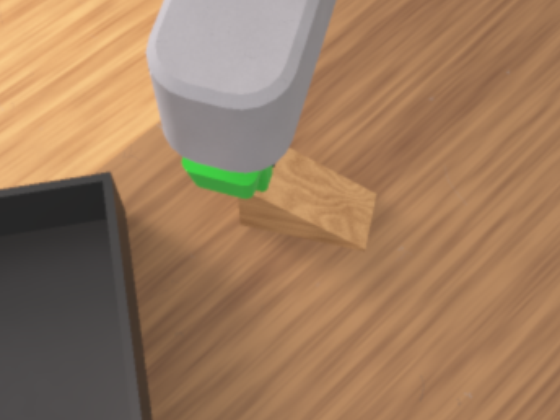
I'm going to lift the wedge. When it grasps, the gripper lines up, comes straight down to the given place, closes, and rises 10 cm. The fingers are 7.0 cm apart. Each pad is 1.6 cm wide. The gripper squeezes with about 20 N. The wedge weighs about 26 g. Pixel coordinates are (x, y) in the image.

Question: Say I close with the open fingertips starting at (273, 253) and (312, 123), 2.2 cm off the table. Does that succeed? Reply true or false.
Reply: true
